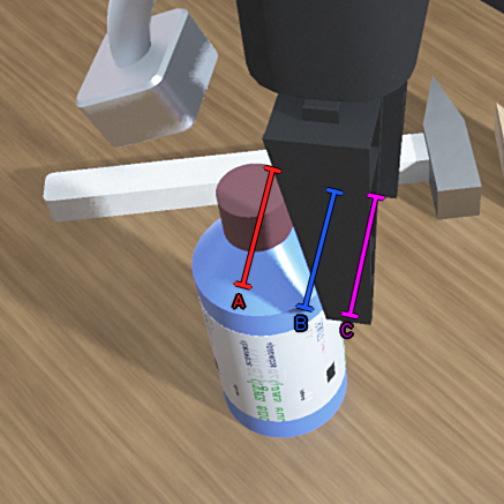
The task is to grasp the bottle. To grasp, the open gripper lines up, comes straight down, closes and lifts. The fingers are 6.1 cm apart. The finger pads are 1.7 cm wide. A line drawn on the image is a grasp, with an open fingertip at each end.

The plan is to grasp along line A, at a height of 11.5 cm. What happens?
It's held firmly, and lifts cleanly.
